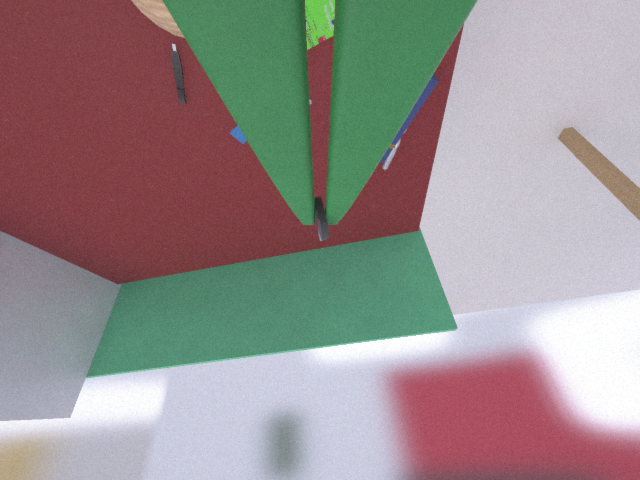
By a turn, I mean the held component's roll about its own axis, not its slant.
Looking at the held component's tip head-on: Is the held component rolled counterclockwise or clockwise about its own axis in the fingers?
Clockwise
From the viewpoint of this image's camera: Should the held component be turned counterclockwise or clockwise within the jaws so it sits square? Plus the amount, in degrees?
Clockwise, 12°
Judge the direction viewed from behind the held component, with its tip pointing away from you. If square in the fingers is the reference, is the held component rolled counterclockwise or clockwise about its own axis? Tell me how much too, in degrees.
Counterclockwise, 12°
